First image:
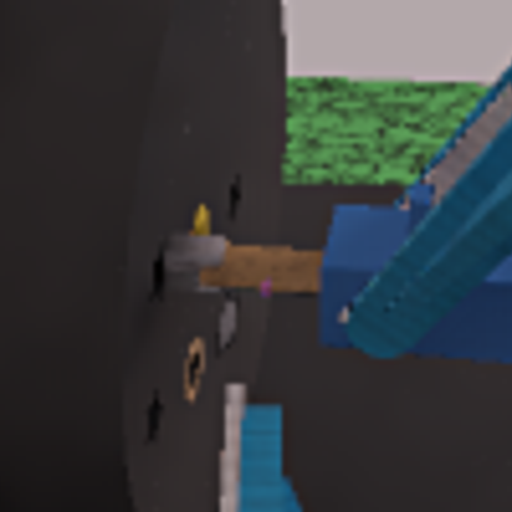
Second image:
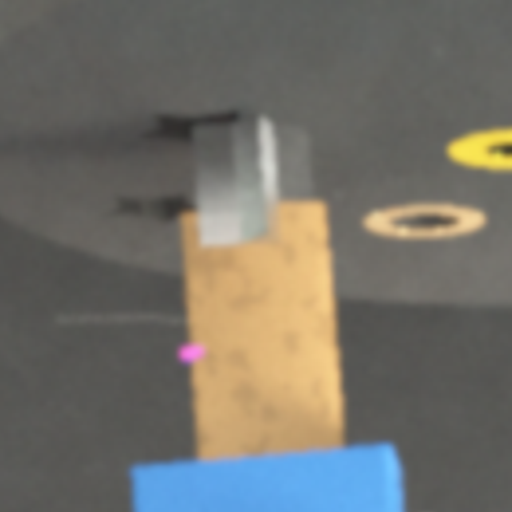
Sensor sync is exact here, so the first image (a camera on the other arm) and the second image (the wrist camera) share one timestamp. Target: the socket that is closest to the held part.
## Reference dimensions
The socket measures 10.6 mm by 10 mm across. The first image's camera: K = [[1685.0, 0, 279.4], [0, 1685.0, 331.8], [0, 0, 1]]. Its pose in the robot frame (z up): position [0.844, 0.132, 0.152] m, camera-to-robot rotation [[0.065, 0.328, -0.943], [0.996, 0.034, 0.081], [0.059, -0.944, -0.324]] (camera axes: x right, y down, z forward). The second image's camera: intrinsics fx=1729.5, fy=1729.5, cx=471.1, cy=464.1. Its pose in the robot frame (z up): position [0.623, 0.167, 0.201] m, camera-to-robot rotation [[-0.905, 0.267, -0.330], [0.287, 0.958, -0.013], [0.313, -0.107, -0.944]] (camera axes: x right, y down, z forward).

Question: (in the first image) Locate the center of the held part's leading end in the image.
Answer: [167, 260]
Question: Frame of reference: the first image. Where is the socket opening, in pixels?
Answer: [159, 275]
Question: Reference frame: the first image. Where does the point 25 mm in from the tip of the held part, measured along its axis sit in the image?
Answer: [324, 273]
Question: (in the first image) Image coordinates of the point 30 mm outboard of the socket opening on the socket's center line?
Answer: [347, 297]
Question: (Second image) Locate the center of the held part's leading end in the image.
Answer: [246, 131]
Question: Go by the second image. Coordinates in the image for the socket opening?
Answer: [202, 129]
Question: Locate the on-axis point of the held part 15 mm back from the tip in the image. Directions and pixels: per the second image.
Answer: [261, 325]
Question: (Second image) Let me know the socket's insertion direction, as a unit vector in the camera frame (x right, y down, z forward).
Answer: [-0.03, -0.99, 0.10]
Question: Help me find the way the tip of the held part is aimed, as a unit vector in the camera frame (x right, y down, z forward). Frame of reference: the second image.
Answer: [-0.09, -0.99, 0.10]
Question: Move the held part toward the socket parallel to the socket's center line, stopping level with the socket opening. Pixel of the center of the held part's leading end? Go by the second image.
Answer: [246, 125]
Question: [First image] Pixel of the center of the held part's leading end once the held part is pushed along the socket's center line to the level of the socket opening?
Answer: [165, 260]
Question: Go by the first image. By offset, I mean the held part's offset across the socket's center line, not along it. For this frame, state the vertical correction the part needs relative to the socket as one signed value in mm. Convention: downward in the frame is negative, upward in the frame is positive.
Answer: -2.5 mm
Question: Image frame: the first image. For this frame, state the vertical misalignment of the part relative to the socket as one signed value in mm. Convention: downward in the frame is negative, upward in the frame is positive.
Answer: +2.5 mm
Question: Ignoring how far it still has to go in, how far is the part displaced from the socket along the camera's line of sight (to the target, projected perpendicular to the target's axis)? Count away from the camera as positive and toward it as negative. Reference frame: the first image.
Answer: +2.5 mm
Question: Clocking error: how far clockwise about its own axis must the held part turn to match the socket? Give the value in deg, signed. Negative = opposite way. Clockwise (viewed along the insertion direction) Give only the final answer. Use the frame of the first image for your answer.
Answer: 18
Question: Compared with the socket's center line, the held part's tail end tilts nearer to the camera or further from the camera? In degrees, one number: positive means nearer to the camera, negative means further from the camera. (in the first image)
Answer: -3
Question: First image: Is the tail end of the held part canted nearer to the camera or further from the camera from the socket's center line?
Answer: further
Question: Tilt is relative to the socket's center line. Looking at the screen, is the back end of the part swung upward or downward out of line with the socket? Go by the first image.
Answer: upward
